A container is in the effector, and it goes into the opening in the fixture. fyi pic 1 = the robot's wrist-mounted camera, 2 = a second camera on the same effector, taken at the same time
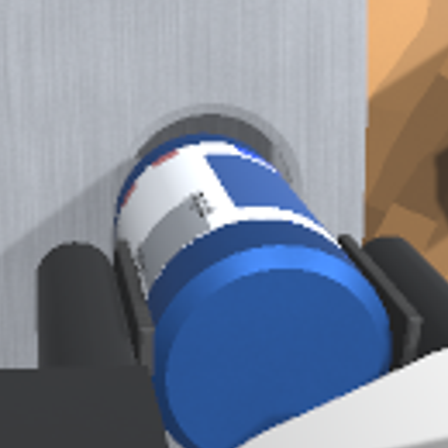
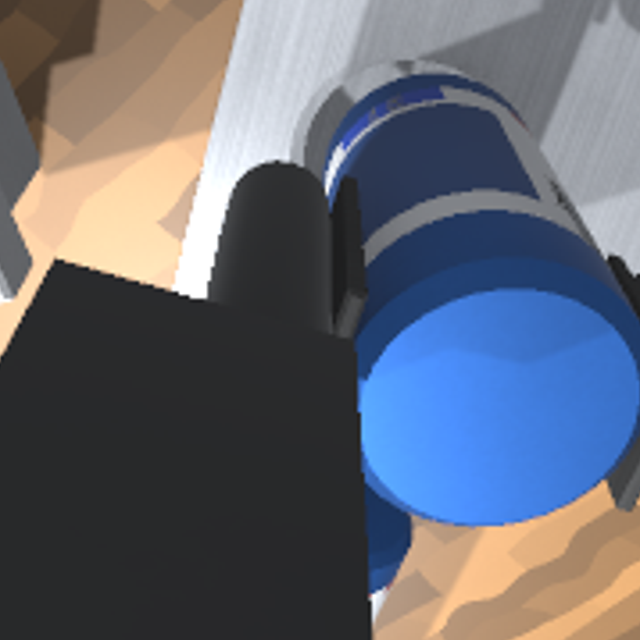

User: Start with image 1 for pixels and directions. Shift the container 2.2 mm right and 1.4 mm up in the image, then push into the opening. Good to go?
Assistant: Not yet. Tilt the container's back end 3 degrees up in the image, pivoting on its leading end. Then make that move, and guide it straight in.
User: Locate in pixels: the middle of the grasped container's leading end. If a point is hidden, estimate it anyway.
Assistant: (200, 215)
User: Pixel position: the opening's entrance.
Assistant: (208, 201)
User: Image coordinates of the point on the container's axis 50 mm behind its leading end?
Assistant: (257, 333)
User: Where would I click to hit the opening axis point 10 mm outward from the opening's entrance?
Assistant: (219, 216)
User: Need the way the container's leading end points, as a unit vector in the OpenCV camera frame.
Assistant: [0.01, -0.29, 0.96]
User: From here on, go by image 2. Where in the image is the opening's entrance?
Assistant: (409, 163)
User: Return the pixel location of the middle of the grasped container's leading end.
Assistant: (429, 170)
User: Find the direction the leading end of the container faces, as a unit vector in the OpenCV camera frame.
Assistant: [-0.02, -0.43, 0.90]
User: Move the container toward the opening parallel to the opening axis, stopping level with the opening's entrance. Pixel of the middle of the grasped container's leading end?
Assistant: (427, 159)
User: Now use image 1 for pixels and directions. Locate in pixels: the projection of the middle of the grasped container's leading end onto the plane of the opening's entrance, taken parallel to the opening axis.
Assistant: (196, 209)
